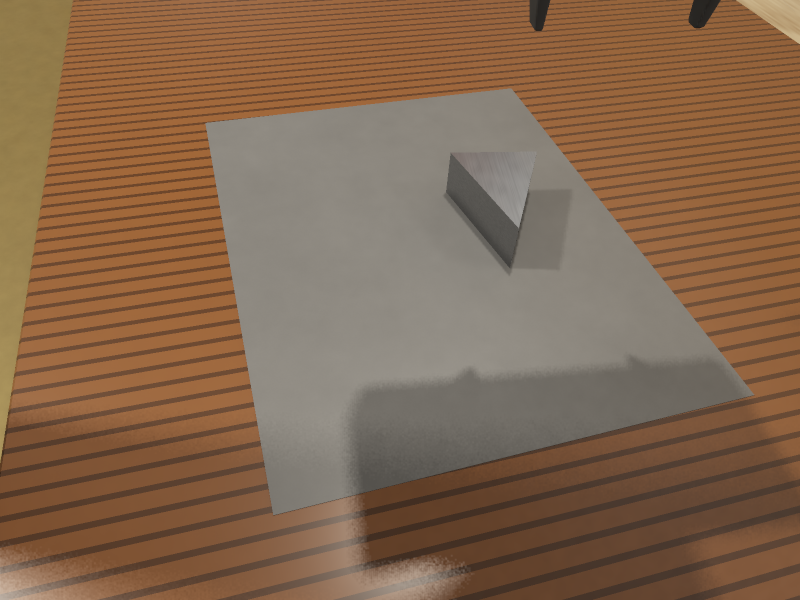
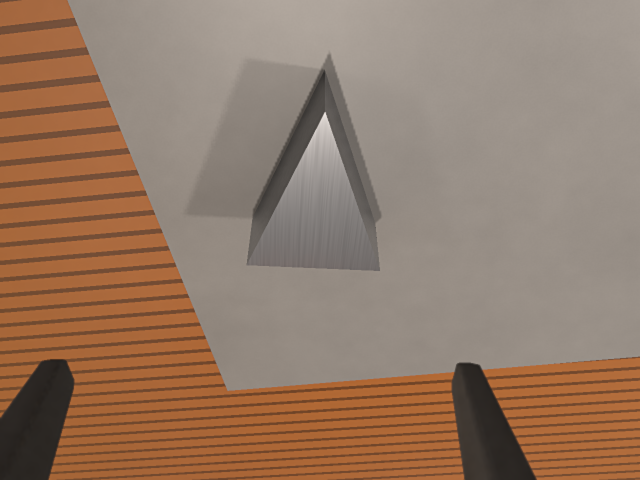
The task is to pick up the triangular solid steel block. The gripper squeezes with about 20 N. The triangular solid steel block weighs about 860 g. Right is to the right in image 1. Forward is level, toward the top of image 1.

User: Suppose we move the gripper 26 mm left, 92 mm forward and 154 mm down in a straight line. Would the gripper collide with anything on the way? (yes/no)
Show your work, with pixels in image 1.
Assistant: Path of the gripper's tip: (616, 26) to (495, 175)
Height above the table: 186 mm to 32 mm
Nothing is in the way.
Answer: no
